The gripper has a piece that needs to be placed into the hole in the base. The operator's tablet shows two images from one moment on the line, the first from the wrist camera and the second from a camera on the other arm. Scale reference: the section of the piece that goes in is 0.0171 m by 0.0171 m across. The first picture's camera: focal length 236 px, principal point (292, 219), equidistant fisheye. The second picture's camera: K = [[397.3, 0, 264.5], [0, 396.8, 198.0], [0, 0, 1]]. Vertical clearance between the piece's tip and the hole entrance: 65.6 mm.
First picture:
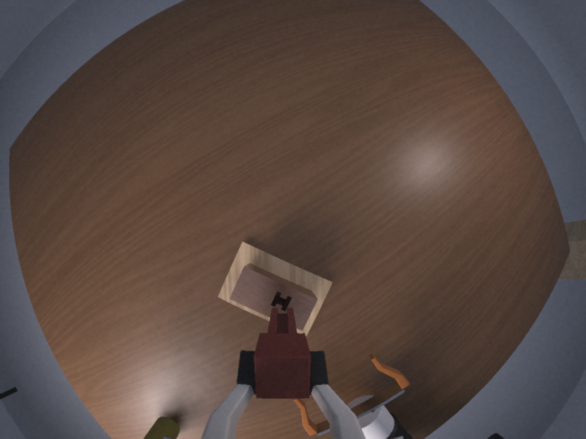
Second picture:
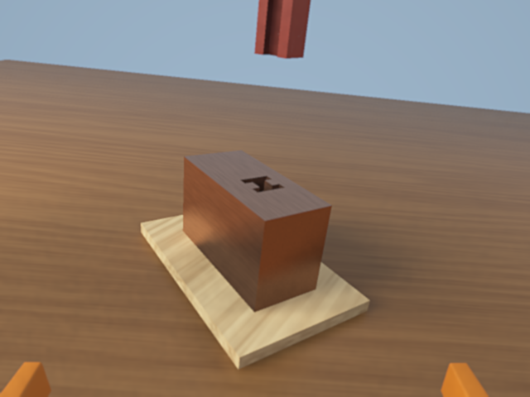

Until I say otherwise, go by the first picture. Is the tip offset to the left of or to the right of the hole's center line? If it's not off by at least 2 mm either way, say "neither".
neither

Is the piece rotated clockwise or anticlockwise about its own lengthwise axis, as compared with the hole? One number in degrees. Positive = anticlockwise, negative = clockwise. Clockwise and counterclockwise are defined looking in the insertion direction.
24

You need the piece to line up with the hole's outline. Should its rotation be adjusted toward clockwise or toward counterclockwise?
It should be adjusted toward clockwise.

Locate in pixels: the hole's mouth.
(281, 301)

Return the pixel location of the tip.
(282, 317)

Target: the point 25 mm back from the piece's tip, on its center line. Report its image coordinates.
(282, 327)

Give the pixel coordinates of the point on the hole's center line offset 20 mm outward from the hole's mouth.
(281, 305)

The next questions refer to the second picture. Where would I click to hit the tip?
(279, 55)

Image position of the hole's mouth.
(262, 183)

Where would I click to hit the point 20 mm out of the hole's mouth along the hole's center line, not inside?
(266, 148)

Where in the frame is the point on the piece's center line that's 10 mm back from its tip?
(281, 33)

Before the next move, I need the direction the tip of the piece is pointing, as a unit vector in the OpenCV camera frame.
[-0.10, 0.91, 0.41]

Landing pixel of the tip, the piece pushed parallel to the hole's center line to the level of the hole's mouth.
(265, 183)

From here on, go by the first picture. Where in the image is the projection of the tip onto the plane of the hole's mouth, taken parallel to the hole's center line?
(282, 299)
